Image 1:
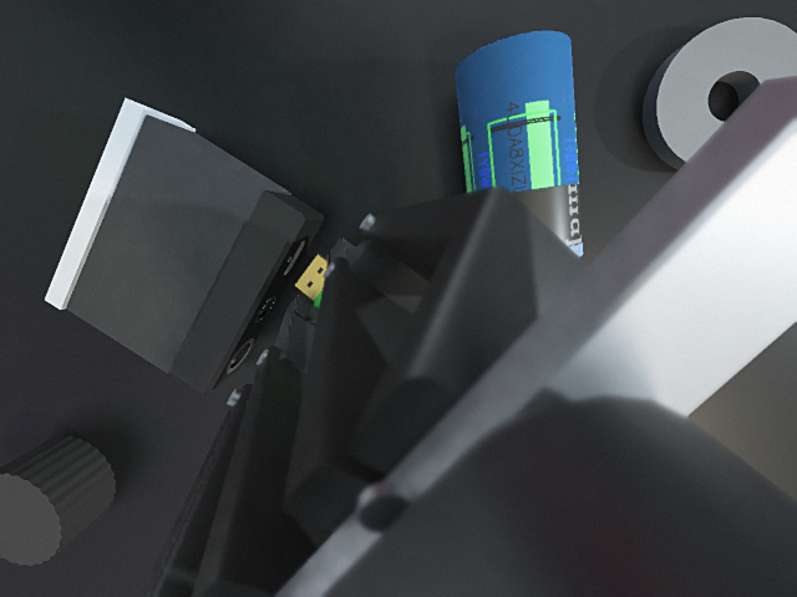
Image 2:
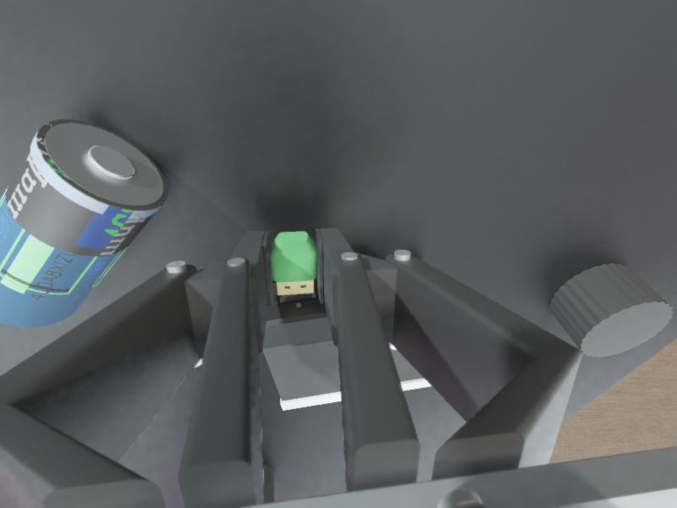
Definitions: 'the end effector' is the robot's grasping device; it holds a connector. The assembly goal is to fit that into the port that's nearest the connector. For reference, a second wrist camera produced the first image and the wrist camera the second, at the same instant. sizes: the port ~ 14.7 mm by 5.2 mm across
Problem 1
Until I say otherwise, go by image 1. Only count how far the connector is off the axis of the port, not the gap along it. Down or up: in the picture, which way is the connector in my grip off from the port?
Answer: down

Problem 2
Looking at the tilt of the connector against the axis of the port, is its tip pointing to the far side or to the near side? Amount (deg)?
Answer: near side, 2°

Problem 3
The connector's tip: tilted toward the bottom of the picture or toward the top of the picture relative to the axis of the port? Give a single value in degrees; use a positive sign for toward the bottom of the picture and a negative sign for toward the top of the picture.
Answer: -7

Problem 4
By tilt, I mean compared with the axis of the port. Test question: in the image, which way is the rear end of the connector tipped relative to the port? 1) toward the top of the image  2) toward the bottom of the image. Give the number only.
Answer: 2

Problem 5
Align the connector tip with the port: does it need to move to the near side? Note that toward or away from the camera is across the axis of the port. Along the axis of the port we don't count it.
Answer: no

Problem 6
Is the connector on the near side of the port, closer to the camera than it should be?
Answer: Yes

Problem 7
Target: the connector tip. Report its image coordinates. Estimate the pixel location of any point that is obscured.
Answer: (307, 268)

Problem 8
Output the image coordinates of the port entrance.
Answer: (294, 258)

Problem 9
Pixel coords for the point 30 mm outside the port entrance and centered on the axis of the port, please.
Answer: (364, 302)

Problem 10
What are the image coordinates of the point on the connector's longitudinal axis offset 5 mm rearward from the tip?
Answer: (318, 277)

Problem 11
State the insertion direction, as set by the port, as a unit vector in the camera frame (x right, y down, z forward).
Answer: [-0.85, -0.53, 0.01]

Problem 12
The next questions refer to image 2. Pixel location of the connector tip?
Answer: (295, 290)

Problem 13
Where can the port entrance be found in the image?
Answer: (298, 295)

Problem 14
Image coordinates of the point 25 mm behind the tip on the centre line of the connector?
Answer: (293, 241)

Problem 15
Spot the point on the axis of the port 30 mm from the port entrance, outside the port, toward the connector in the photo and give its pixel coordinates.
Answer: (285, 239)

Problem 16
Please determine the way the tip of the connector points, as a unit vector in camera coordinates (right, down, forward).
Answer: [-0.04, 0.76, 0.64]

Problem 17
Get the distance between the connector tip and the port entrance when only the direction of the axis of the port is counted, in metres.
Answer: 0.007 m

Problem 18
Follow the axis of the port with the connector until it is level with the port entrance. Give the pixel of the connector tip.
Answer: (298, 301)

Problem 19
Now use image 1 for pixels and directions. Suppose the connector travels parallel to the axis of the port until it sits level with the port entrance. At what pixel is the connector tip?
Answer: (291, 258)
